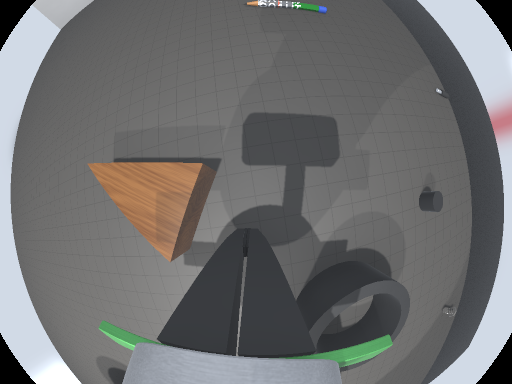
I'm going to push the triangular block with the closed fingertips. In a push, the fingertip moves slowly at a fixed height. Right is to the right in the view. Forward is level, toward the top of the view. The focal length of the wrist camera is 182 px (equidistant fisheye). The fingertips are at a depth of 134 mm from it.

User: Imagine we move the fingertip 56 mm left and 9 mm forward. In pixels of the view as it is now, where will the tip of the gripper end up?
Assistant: (178, 219)

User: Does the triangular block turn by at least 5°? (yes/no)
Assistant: yes

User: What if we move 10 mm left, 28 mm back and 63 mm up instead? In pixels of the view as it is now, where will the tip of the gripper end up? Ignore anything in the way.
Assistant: (217, 314)

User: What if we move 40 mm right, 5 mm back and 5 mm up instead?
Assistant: (302, 240)
